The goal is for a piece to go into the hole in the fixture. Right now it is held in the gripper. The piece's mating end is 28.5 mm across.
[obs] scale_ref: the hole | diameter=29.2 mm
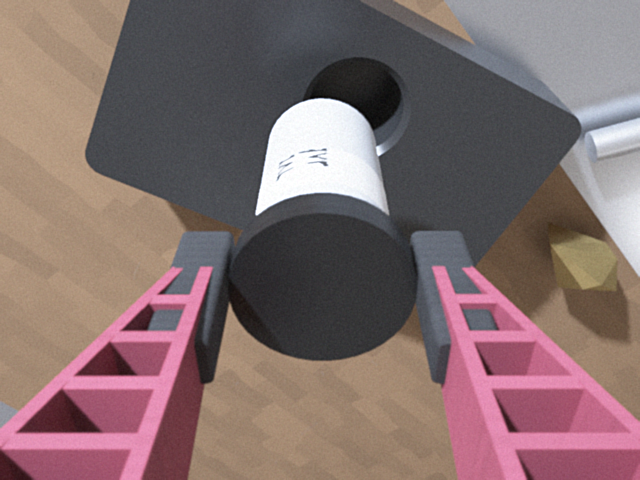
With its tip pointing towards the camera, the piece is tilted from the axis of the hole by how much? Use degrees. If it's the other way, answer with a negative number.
-1
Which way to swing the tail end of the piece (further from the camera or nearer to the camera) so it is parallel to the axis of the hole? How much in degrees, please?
1° further
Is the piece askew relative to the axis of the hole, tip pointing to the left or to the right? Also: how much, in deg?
1° right
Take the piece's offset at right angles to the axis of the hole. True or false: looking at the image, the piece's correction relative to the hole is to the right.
True
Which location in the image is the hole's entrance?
[356, 111]
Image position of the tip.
[322, 149]
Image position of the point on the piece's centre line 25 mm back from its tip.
[322, 195]
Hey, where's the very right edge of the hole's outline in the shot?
[404, 105]
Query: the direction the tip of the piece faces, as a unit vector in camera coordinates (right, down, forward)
[0.00, -0.56, 0.83]
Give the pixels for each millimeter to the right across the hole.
3.3
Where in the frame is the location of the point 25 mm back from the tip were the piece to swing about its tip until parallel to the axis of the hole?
[324, 196]
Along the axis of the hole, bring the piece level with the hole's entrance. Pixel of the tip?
[320, 112]
